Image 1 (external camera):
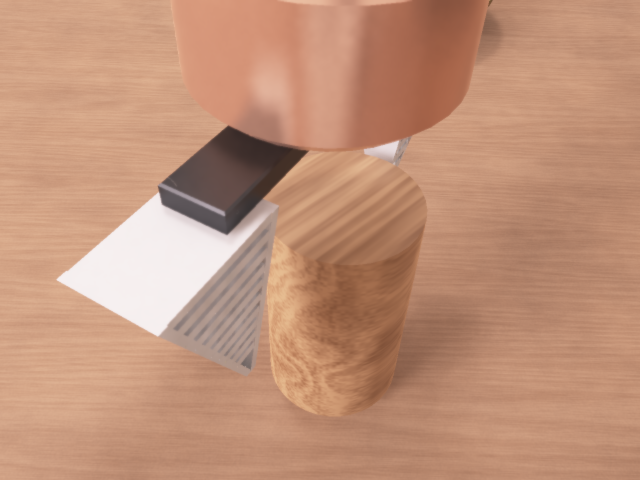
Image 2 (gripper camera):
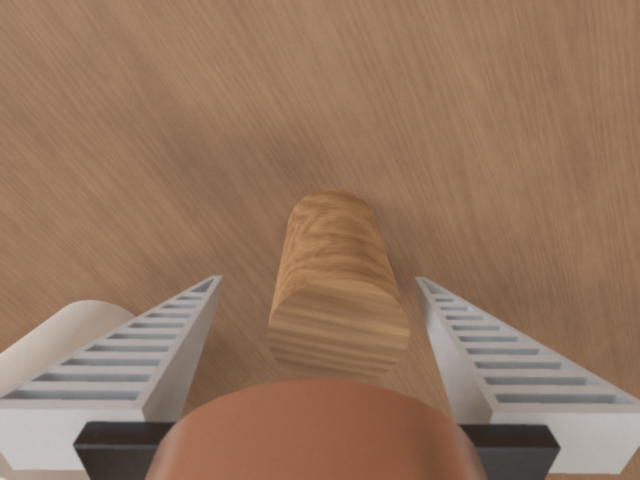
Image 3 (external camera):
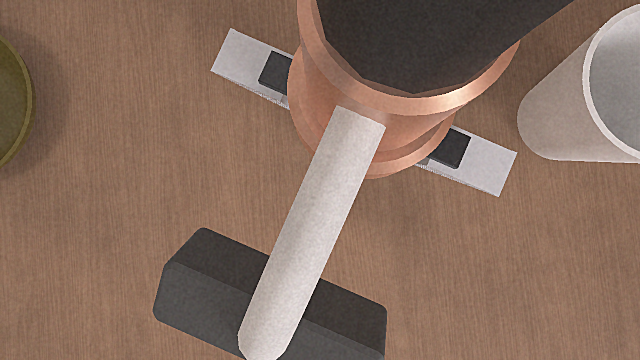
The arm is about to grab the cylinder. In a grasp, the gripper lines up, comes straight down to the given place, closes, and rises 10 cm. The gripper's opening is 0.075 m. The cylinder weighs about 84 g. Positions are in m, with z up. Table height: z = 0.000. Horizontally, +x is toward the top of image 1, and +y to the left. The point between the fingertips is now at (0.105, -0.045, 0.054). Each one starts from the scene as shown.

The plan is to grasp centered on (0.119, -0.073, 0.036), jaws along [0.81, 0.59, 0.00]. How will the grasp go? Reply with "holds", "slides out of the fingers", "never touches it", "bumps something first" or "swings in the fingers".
slides out of the fingers

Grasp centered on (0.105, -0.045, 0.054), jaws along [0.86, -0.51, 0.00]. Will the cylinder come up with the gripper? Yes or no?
Yes

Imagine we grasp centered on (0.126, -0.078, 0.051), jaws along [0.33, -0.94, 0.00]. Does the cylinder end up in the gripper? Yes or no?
No

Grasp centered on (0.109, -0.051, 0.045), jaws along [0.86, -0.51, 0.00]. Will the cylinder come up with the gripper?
Yes.

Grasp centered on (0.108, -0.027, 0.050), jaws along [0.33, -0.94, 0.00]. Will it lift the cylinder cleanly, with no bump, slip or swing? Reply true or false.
false

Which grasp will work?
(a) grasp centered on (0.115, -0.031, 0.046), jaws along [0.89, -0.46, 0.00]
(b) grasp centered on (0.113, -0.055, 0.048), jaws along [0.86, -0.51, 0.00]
(b)

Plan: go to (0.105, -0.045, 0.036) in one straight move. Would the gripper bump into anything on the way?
No.

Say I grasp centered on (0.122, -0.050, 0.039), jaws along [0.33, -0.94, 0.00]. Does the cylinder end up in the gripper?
Yes

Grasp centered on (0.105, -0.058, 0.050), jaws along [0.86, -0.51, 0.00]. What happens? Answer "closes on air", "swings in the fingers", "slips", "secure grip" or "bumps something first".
secure grip

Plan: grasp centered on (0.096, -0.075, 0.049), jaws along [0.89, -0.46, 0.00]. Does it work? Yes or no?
No
